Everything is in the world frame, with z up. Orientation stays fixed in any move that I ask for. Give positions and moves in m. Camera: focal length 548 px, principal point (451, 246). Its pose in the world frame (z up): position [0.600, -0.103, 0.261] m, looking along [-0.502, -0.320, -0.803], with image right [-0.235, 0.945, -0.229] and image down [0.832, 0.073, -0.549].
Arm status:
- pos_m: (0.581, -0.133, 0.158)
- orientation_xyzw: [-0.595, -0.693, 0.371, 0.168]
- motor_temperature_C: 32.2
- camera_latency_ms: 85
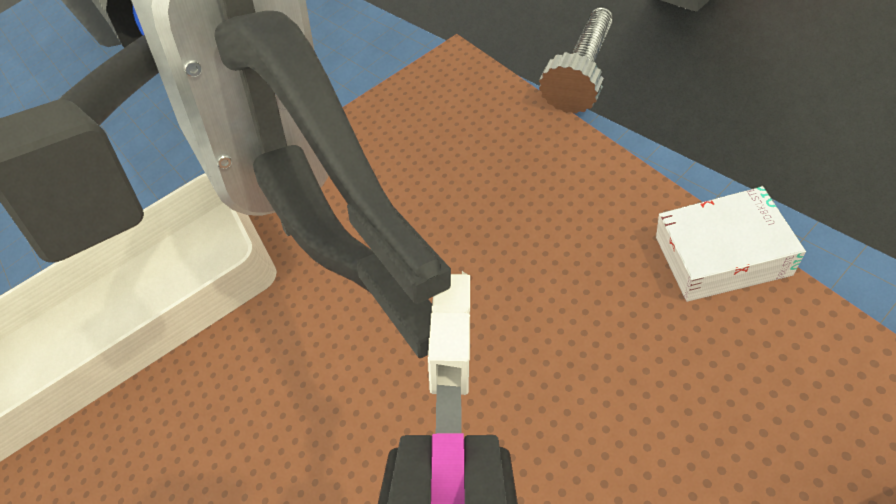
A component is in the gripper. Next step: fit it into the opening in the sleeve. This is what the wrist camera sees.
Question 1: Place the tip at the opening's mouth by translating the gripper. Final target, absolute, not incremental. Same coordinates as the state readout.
(0.579, -0.133, 0.161)
